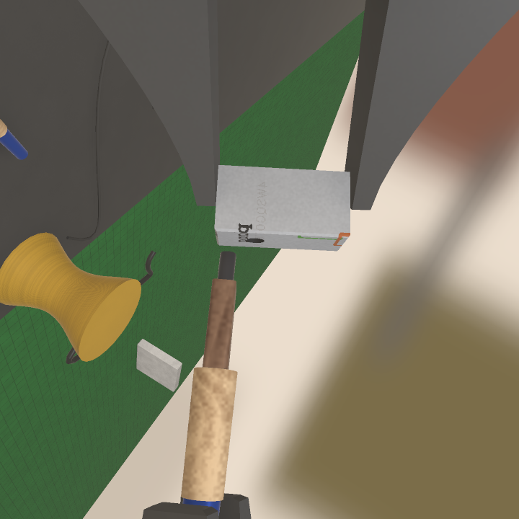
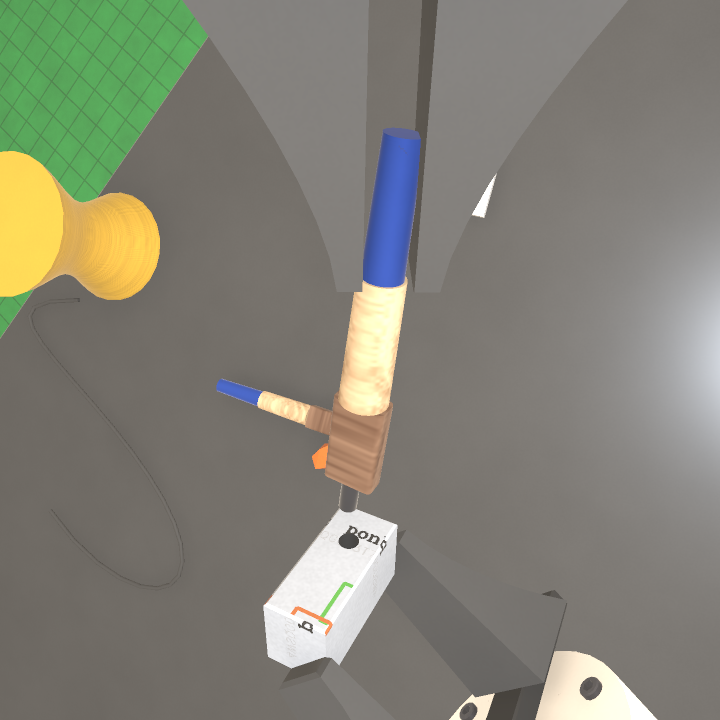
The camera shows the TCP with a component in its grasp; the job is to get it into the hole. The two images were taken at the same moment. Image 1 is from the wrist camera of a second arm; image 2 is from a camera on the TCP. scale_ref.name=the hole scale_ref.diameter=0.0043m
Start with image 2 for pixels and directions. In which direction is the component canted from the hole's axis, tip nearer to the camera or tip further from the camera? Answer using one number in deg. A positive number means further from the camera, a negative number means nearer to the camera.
0

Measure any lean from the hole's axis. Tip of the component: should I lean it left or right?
Right.

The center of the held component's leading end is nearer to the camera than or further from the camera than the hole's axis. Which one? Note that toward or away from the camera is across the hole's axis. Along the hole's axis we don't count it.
further

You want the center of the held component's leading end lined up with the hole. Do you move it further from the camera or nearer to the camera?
nearer
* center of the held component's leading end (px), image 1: [228, 253]
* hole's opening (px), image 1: [255, 240]
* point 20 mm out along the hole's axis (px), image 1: [251, 324]
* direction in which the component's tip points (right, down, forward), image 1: [0.08, -0.94, 0.32]
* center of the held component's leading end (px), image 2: [347, 506]
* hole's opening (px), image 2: [348, 541]
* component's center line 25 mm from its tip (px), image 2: [361, 413]
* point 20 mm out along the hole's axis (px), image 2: [349, 467]
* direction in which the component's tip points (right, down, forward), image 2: [-0.12, 0.84, 0.52]
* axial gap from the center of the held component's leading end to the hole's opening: 3 mm
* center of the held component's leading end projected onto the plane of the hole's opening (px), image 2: [347, 515]
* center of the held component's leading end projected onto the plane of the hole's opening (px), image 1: [228, 243]

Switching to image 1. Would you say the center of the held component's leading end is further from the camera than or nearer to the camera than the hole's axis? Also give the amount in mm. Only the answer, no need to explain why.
further, 4 mm

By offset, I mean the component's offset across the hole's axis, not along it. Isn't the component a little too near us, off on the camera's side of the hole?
No
